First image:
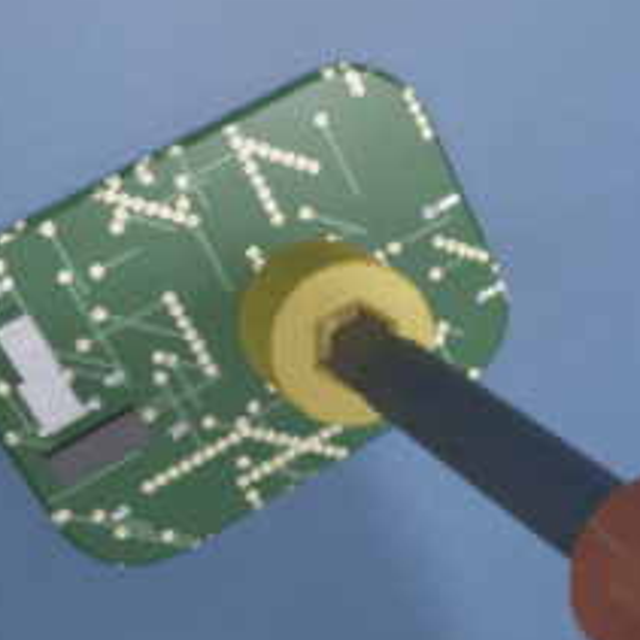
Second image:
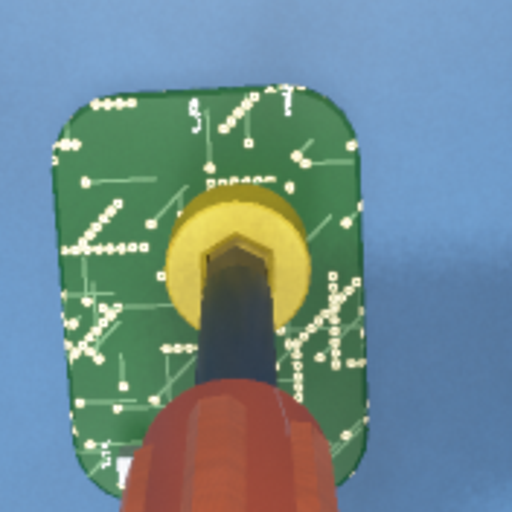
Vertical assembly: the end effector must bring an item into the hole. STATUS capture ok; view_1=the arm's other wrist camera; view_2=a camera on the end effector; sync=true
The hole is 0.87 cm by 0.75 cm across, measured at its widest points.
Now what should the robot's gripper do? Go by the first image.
It's lined up and straight, so push it straight in.
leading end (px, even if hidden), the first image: (359, 350)
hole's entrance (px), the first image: (356, 346)
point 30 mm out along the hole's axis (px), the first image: (471, 430)
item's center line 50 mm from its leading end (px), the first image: (577, 506)
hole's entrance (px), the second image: (237, 273)
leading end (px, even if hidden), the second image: (237, 277)
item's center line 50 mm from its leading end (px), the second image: (235, 412)
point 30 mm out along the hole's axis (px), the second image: (234, 347)
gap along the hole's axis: 1.5 mm
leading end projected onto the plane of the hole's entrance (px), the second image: (237, 274)
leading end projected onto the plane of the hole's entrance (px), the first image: (354, 346)
